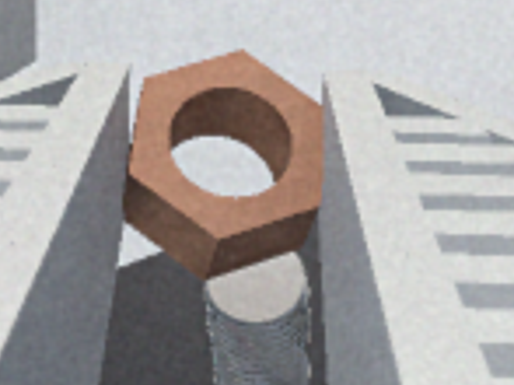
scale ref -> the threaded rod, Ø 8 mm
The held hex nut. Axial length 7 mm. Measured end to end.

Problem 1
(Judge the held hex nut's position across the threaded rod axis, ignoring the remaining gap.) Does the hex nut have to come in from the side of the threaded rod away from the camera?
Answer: Yes

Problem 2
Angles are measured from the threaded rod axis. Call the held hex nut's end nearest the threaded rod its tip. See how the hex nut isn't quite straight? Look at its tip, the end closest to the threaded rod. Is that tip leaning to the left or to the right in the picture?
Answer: Left

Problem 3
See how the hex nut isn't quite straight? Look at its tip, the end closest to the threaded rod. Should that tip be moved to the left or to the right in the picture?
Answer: Right

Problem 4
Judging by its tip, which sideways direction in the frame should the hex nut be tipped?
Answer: Right

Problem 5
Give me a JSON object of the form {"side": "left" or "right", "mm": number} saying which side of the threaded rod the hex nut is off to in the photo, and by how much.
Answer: {"side": "left", "mm": 2.3}

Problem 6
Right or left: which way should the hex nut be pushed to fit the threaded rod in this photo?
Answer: It should be pushed to the right.

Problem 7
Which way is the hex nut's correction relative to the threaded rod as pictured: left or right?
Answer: Right

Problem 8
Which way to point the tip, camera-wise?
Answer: Toward the camera.

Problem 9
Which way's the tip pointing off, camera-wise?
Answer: Away from the camera.
